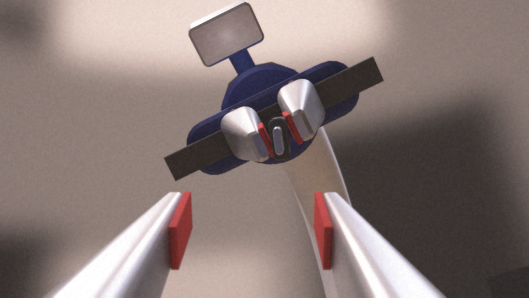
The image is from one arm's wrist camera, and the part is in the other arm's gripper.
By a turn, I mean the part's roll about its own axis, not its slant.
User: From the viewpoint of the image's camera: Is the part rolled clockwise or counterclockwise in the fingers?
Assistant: Clockwise
